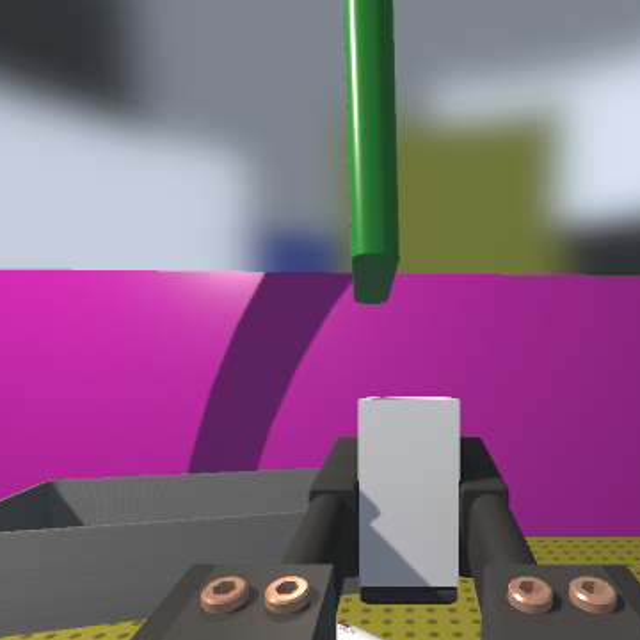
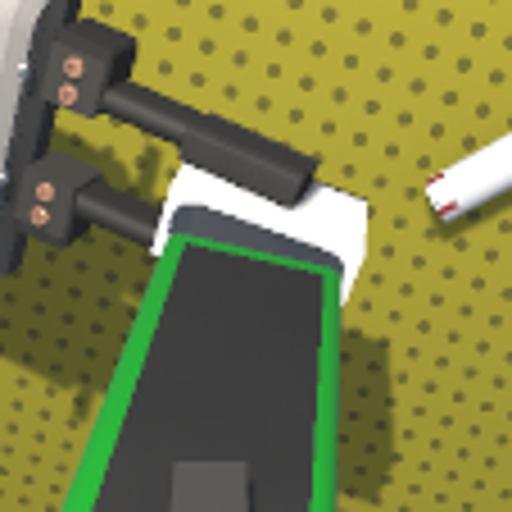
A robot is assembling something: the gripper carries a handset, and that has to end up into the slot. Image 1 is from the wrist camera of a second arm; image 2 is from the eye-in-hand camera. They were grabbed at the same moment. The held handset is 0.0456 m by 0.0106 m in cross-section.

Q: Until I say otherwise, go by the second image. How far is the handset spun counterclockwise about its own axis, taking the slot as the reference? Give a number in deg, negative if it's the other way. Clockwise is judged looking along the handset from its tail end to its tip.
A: 7
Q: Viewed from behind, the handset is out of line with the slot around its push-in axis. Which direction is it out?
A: Counterclockwise
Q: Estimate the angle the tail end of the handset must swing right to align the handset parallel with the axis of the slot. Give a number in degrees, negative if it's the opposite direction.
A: -2
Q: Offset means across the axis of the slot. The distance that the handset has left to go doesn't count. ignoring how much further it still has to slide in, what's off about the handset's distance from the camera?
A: it's too close
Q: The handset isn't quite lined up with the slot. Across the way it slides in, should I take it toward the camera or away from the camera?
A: away
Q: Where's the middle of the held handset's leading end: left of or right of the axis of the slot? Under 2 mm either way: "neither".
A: neither
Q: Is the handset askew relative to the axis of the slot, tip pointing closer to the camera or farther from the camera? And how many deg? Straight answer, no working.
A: 1° farther
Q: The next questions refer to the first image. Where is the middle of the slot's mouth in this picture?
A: [408, 397]
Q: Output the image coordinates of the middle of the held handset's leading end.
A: [373, 284]
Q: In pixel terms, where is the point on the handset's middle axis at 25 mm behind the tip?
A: [370, 187]
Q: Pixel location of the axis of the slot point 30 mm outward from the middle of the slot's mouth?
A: [408, 283]
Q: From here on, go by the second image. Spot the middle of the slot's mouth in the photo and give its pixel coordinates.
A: [256, 254]
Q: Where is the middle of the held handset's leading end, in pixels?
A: [252, 269]
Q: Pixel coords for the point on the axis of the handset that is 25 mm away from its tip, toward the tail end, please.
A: [243, 314]
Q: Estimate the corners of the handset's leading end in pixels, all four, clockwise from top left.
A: [168, 231], [343, 272], [334, 306], [162, 267]
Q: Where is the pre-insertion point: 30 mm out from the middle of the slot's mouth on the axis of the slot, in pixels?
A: [243, 302]
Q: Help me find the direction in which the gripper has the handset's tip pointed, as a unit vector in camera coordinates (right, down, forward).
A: [0.04, -0.50, 0.86]
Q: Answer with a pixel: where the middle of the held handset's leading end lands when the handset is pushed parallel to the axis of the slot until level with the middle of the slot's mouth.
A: [265, 224]
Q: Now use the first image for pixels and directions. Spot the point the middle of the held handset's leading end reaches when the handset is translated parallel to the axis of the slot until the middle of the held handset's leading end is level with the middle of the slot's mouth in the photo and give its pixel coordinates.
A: [373, 397]
